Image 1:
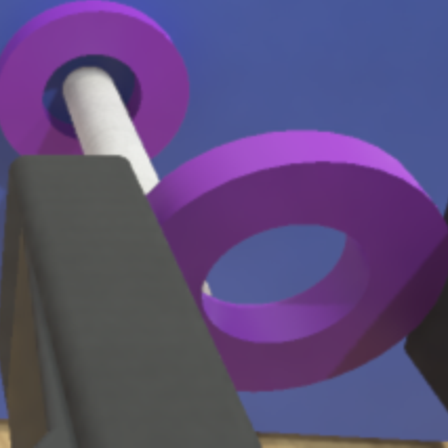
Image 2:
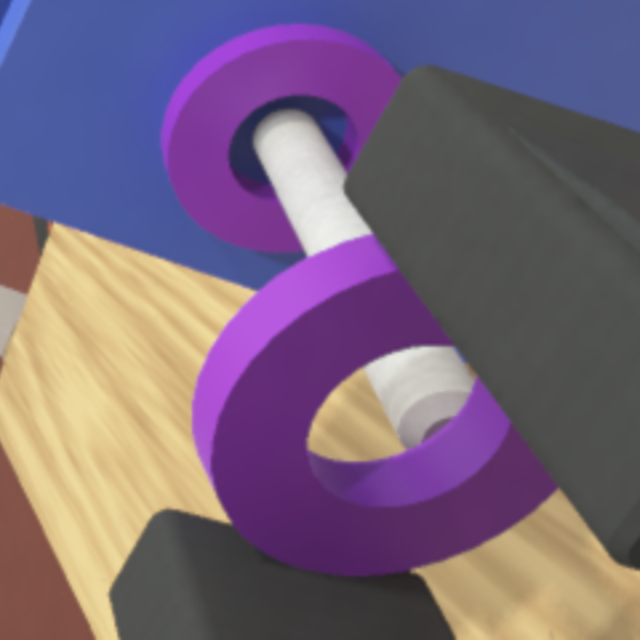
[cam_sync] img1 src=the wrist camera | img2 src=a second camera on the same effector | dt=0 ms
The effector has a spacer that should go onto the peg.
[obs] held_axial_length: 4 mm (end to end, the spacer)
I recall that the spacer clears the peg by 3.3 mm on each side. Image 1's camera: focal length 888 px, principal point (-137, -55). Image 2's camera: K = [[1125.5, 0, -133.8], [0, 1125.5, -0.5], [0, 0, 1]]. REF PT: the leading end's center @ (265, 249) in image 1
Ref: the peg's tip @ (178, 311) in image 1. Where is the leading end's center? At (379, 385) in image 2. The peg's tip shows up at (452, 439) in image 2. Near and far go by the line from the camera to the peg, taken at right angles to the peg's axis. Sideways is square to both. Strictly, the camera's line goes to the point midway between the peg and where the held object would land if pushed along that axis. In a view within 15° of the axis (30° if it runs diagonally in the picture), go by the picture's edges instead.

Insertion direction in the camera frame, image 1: [0.04, -0.33, 0.94]
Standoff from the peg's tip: 3.9 mm
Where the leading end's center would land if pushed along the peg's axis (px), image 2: (360, 347)
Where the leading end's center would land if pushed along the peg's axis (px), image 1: (249, 222)
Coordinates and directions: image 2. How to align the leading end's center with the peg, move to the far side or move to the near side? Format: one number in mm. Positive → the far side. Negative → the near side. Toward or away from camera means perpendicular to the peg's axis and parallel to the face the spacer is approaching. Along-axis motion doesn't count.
11.2
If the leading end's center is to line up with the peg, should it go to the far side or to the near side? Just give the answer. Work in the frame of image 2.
Far side
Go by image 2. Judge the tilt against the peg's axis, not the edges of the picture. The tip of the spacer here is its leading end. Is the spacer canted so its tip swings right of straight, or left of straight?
Left
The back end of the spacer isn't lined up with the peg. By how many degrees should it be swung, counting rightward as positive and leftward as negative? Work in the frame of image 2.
-7°
